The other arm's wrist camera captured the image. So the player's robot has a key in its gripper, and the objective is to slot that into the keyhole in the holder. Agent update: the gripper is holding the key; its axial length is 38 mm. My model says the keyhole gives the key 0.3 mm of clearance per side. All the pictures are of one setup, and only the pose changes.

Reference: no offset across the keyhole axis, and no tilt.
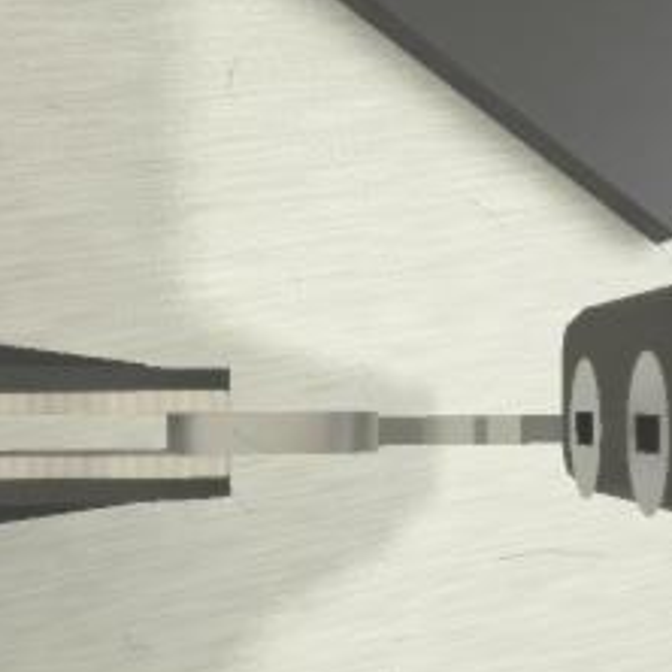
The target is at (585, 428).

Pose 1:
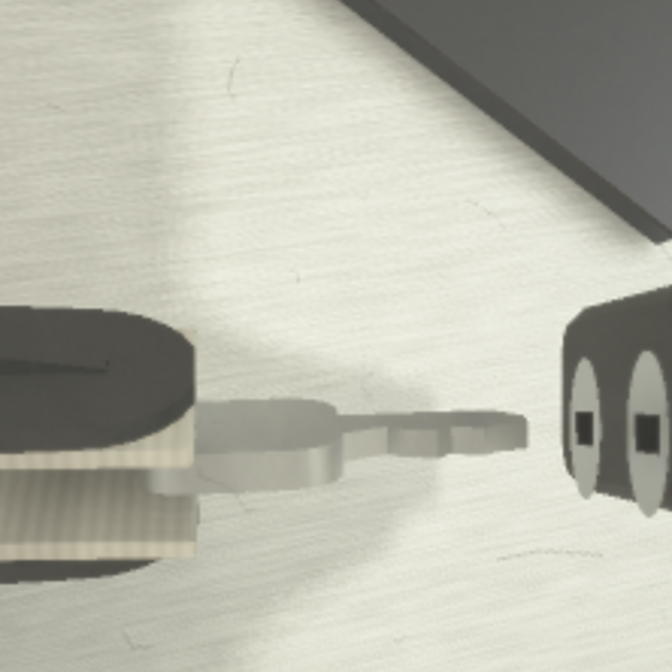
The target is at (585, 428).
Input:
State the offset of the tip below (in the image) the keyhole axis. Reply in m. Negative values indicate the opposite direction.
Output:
0.0002
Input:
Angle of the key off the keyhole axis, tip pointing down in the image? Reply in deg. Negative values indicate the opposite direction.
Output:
-2
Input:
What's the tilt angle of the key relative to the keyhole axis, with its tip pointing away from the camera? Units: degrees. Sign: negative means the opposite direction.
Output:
0
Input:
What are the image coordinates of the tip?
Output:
(525, 431)
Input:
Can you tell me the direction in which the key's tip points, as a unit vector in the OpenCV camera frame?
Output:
[0.99, -0.04, 0.13]
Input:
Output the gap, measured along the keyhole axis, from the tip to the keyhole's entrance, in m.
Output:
0.0057

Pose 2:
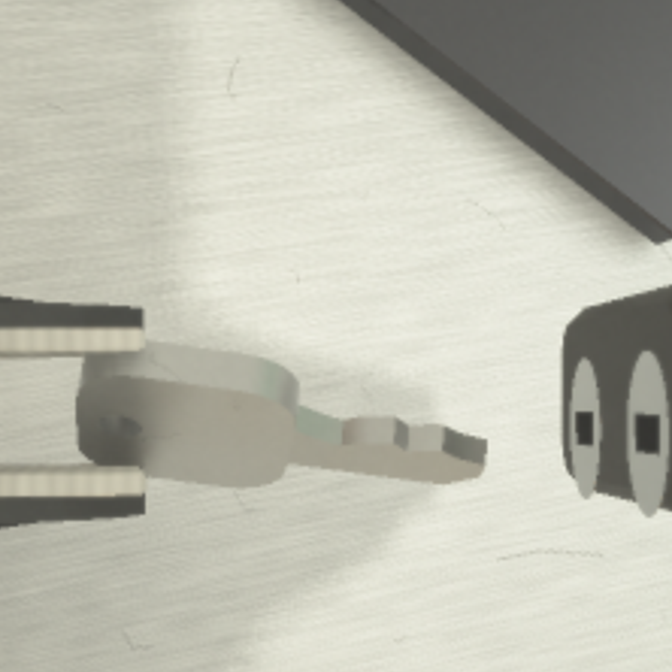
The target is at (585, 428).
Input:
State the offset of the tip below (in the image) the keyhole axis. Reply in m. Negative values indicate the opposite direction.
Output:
0.0028
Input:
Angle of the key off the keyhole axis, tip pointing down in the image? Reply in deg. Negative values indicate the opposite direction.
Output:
8
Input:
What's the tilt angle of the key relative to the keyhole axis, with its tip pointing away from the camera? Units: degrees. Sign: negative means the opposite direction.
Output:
1
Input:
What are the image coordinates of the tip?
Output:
(484, 458)
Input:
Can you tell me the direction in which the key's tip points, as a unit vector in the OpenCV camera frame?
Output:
[0.98, 0.14, 0.14]
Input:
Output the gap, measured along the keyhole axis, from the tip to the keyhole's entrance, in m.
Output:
0.0107

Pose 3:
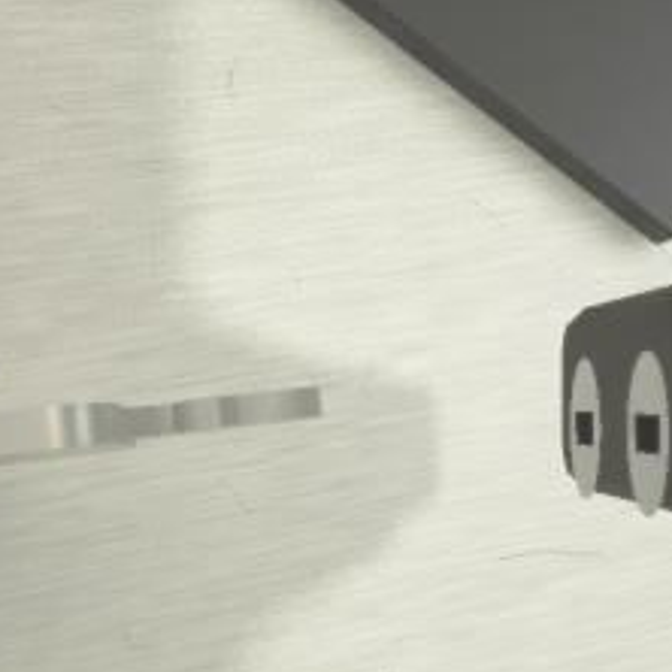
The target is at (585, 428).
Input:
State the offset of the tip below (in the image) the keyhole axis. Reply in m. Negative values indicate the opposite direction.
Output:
-0.0028
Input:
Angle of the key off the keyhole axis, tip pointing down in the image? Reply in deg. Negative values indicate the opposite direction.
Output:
-7
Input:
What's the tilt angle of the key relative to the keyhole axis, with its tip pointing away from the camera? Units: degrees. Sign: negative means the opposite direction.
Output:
-6
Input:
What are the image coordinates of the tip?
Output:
(320, 401)
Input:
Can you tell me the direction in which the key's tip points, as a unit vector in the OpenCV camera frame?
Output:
[0.99, -0.12, 0.02]
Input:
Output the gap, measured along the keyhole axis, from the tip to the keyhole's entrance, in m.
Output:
0.0261

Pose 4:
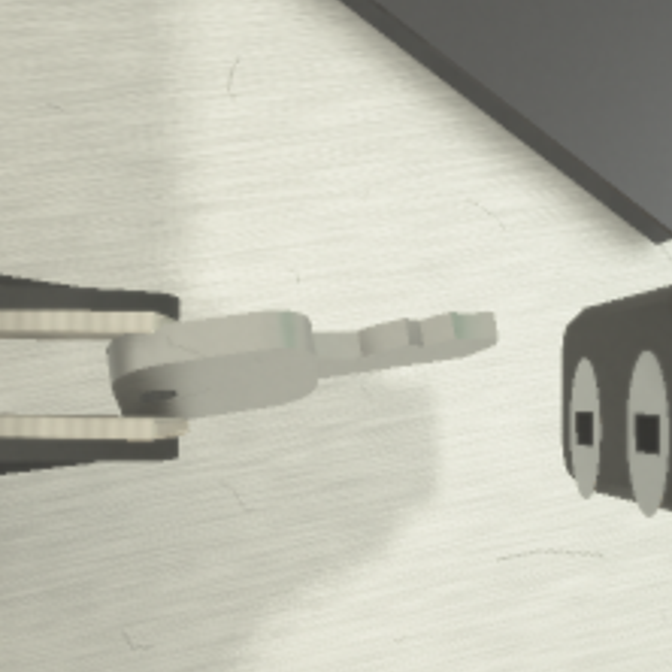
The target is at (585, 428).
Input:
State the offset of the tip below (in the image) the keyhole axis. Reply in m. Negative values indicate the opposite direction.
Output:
-0.0100
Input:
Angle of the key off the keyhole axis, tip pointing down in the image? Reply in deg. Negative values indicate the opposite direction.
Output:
-8
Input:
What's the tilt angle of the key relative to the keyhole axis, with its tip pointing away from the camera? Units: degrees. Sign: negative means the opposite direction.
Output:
0
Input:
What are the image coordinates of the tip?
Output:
(494, 328)
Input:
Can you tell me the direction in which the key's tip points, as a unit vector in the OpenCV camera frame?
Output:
[0.98, -0.15, 0.12]
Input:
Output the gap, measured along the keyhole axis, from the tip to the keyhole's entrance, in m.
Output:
0.0082

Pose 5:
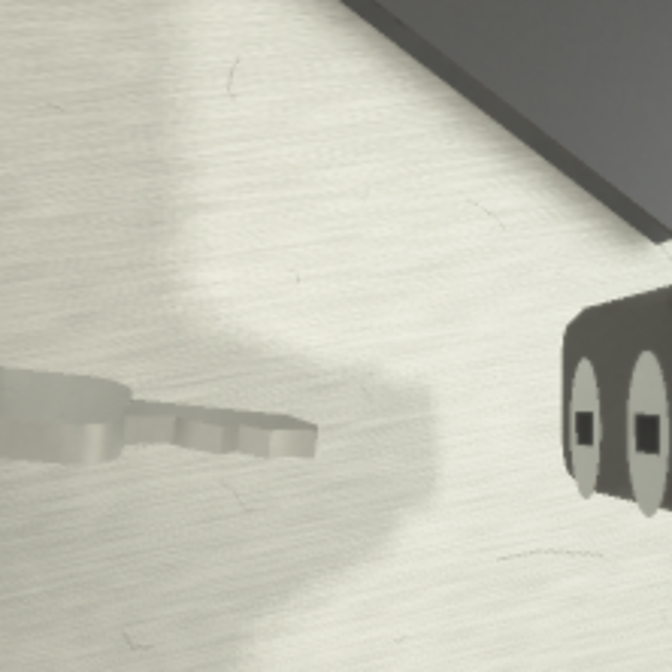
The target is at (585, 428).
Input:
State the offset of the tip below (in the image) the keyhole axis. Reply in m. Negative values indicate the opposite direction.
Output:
0.0010
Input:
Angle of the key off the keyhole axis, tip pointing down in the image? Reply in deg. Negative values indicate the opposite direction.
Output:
6
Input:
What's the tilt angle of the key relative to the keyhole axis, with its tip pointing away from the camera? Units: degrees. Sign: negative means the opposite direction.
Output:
0
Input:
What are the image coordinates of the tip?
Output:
(316, 441)
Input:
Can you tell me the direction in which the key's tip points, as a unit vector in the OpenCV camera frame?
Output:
[0.99, 0.10, 0.13]
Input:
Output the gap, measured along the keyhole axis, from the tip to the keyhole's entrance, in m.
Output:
0.0262

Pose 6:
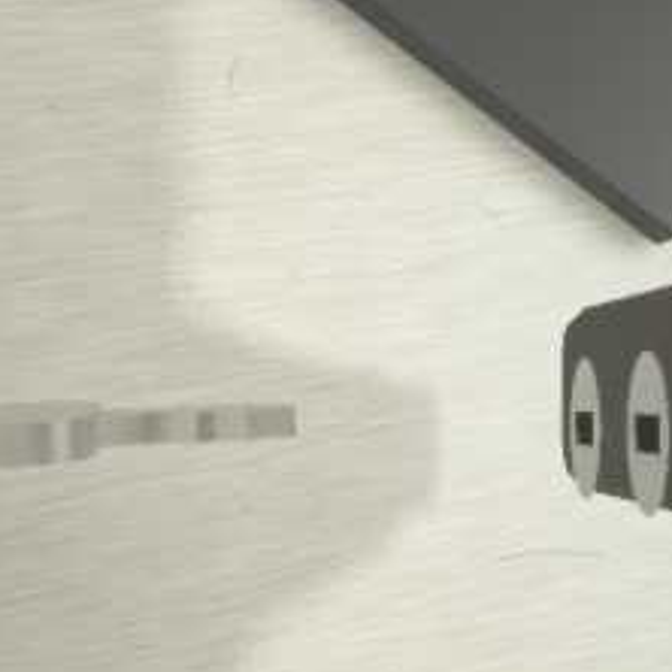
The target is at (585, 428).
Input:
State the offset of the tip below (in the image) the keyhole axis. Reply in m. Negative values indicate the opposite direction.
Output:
-0.0011
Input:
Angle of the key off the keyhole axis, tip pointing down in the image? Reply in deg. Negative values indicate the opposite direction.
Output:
-2
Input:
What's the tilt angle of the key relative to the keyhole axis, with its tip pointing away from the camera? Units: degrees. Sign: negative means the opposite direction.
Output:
0
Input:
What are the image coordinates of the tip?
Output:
(295, 419)
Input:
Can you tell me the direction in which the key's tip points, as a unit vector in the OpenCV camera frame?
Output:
[0.99, -0.05, 0.13]
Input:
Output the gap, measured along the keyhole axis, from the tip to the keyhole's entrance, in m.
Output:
0.0285

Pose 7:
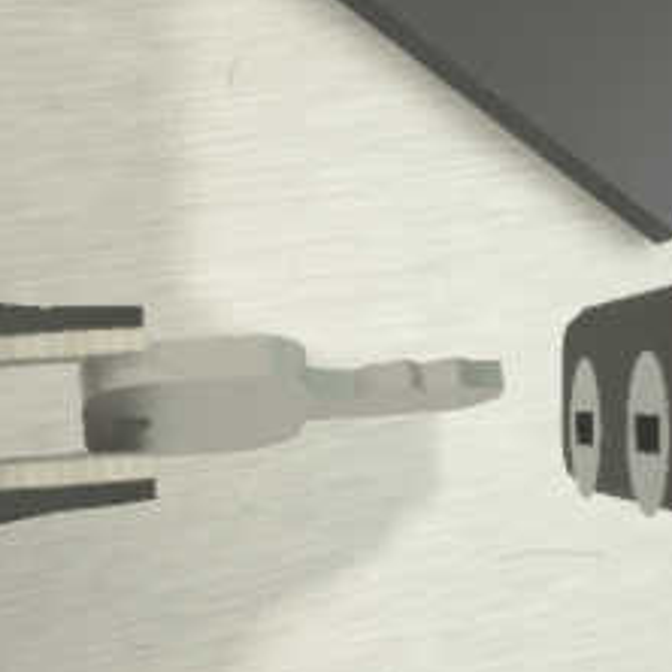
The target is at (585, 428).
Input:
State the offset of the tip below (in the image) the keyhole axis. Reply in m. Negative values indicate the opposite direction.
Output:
-0.0048
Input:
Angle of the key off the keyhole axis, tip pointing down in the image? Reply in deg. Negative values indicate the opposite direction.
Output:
-4
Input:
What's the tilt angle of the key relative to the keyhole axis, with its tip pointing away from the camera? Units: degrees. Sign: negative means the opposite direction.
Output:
5
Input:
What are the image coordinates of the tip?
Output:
(500, 379)
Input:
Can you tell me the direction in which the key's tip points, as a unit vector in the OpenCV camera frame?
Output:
[0.97, -0.07, 0.21]
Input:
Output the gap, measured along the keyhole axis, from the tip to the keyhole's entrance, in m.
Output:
0.0097
